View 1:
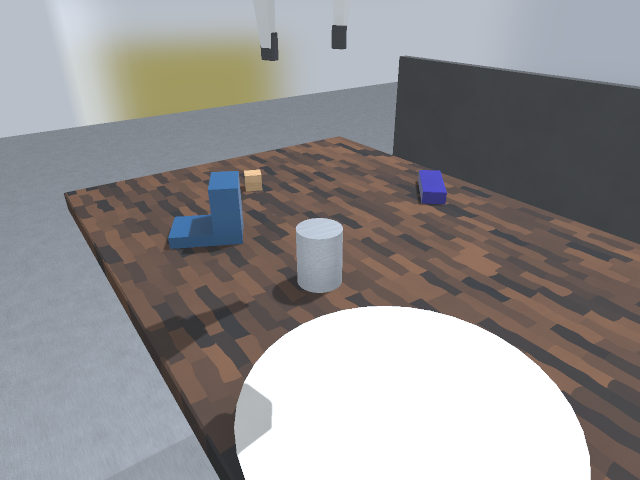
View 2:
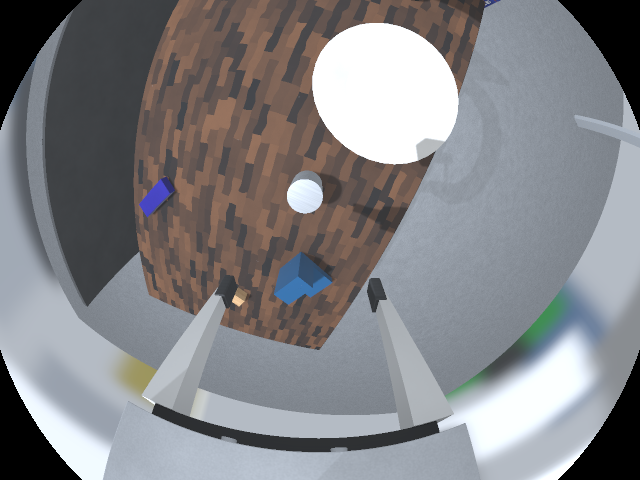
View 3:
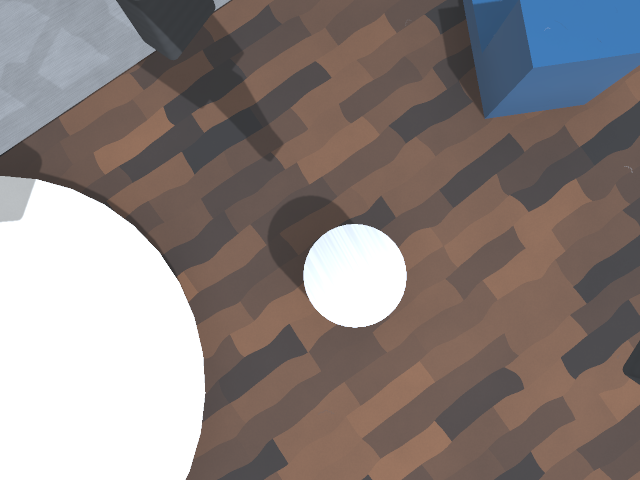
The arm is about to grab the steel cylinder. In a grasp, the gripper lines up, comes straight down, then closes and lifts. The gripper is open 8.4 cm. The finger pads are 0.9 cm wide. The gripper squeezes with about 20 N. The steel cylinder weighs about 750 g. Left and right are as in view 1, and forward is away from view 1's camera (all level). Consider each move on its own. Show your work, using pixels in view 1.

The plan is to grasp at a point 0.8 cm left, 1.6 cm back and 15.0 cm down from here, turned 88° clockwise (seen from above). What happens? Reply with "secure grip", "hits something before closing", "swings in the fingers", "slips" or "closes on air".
Open fingertips: (265, 218) and (339, 241)
Their height above the table: 6.7 cm
Way in: clear.
Between the pads: nothing. They close 0.8 cm short of it.
Answer: closes on air

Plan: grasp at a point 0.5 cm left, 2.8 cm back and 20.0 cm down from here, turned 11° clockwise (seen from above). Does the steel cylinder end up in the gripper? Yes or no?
Open fingertips: (271, 300) and (336, 266)
Their height above the table: 1.7 cm
Way in: a finger hits the steel cylinder at (342, 229).
Answer: No

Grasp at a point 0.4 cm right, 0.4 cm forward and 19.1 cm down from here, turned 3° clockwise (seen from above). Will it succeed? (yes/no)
Open fingertips: (286, 275) and (340, 241)
Their height above the table: 2.6 cm
Way in: clear.
The fingers overlap it by 3.4 cm from their tips.
Width at the pads: 4.4 cm
Once gripped, the pads press on it head-on.
Weight: about 750 g
Center of mass: (319, 255), 0.5 cm horizontally from the middle of where it's gripped
The pads can hold that.
Answer: yes

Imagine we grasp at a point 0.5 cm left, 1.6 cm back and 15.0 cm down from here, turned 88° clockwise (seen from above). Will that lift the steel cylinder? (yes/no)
Open fingertips: (269, 219) and (344, 241)
Their height above the table: 6.7 cm
Way in: clear.
Between the pads: nothing. They close 0.7 cm short of it.
Answer: no

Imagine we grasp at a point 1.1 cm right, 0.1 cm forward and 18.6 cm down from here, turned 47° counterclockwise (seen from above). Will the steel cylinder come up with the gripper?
Open fingertips: (313, 235) and (331, 277)
Their height above the table: 3.1 cm
Way in: clear.
The fingers overlap it by 2.9 cm from their tips.
Width at the pads: 4.4 cm
Once gripped, the pads press on it head-on.
Weight: about 750 g
Center of mass: (319, 255), 0.2 cm horizontally from the middle of where it's gripped
The pads can hold that.
Answer: Yes

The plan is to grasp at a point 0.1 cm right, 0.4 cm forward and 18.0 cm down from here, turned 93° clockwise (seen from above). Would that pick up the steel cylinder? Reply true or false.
Open fingertips: (281, 235) and (346, 261)
Their height above the table: 3.7 cm
Way in: clear.
The fingers overlap it by 2.3 cm from their tips.
Width at the pads: 4.5 cm
Once gripped, the pads press on it head-on.
Weight: about 750 g
Center of mass: (319, 255), 0.2 cm horizontally from the middle of where it's gripped
The pads can hold that.
Answer: true
